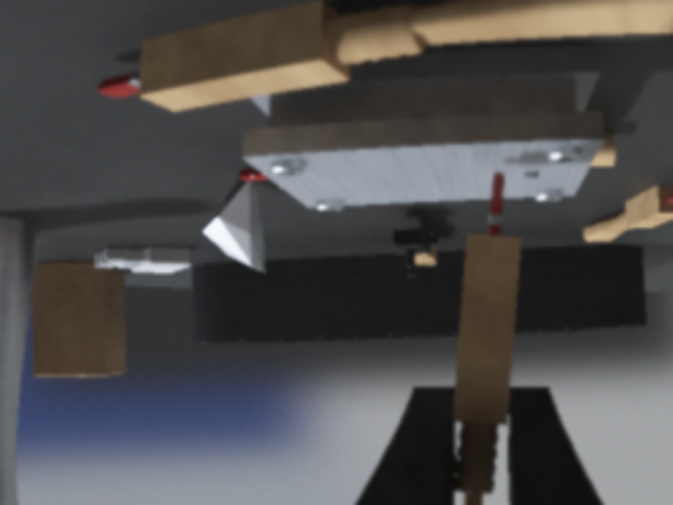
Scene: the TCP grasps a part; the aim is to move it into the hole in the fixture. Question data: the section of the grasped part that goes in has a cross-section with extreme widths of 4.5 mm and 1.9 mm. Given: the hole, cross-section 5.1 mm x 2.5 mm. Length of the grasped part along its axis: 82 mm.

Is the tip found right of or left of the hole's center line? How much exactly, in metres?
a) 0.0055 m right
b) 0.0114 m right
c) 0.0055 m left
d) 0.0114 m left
c

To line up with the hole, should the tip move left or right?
Right

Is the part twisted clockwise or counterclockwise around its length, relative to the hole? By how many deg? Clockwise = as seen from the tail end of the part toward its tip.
Unclear from this view: probably between 6° clockwise and 33° counterclockwise. I'd look again from closer, or from another side.

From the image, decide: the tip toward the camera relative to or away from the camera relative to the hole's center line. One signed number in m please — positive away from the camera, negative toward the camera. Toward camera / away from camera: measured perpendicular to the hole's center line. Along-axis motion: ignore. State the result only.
-0.0109

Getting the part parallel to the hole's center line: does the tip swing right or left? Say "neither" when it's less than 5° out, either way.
Left

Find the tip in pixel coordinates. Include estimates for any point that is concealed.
[499, 174]

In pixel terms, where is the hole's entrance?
[532, 174]

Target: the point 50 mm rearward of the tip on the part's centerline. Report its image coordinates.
[474, 491]

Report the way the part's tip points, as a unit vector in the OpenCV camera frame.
[0.08, -0.99, 0.07]

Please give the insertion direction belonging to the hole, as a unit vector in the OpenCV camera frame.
[-0.04, -1.00, 0.07]

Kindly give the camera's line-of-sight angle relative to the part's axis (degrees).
78°

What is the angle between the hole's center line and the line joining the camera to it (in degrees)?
78°

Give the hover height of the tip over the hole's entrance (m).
0.0020 m

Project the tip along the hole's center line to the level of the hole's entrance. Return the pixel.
[498, 161]
